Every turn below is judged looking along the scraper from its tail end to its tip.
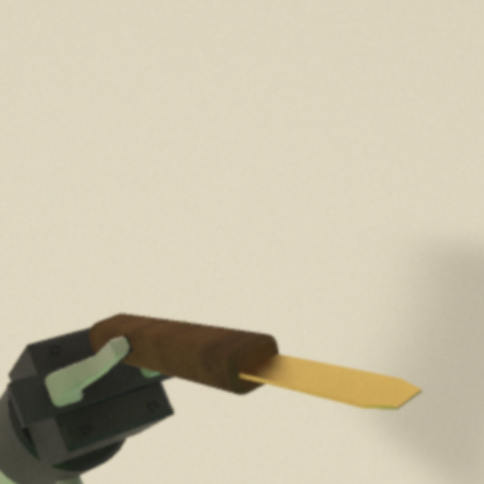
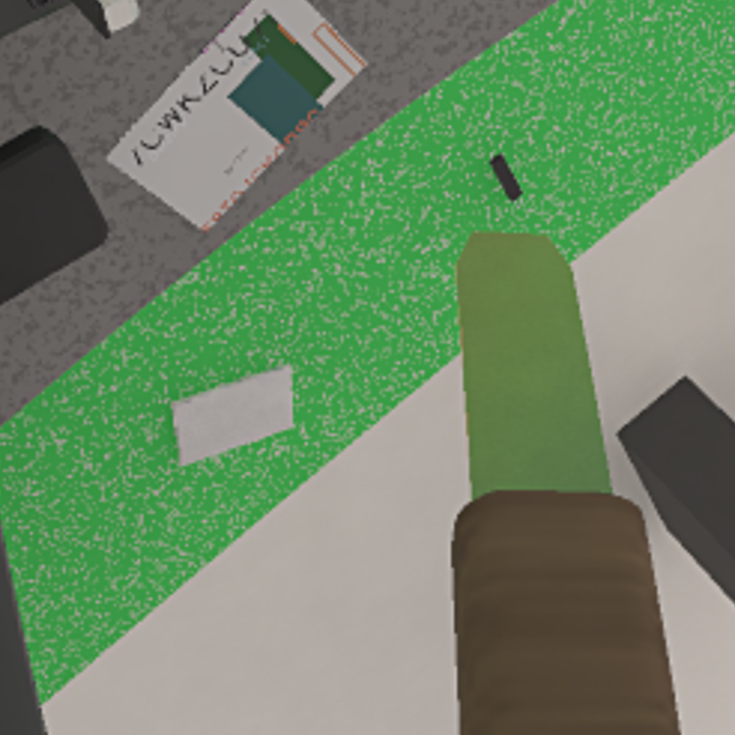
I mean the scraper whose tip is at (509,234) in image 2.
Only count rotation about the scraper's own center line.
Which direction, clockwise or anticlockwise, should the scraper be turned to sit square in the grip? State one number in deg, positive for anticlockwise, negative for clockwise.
+6
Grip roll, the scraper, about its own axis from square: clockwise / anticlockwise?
clockwise
